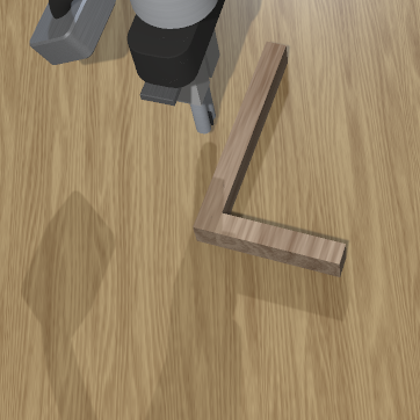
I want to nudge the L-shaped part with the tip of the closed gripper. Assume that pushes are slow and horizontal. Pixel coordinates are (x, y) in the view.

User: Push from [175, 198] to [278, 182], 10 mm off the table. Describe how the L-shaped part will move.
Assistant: It slides, and turns counterclockwise by about 15° (seen from above).
